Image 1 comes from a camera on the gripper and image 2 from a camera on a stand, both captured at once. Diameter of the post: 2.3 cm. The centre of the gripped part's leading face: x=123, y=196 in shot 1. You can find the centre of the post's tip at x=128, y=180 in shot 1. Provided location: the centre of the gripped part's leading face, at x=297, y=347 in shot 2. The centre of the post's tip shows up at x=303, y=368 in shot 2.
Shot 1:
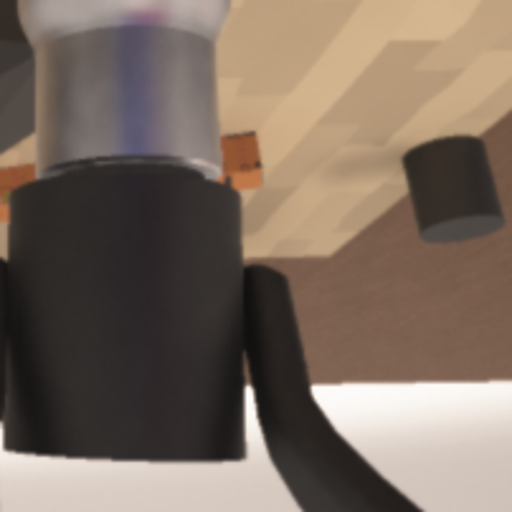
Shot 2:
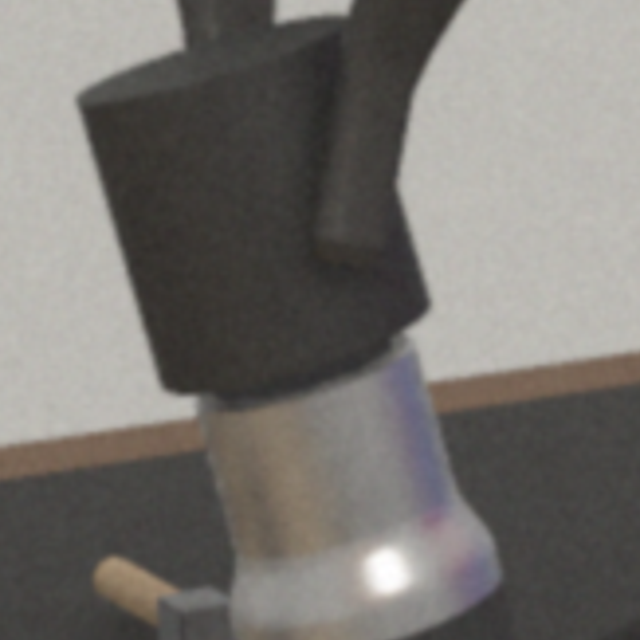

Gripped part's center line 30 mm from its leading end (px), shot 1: x=122, y=443
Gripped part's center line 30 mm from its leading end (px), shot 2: x=215, y=68
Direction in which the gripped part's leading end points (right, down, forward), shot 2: [0.26, 0.96, 0.10]
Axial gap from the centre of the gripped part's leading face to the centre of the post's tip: 0.002 m
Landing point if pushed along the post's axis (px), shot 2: x=302, y=367
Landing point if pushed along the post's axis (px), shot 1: x=123, y=179
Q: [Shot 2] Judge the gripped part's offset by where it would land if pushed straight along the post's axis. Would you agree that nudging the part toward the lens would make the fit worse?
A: No
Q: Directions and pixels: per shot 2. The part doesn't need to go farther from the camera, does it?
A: No, it doesn't.
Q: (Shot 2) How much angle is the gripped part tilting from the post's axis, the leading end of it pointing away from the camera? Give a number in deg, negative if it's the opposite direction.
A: -1.5
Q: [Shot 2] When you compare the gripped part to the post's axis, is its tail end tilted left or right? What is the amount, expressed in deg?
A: Left, 0.9°
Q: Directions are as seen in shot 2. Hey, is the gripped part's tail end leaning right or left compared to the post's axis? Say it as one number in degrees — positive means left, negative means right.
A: 0.9
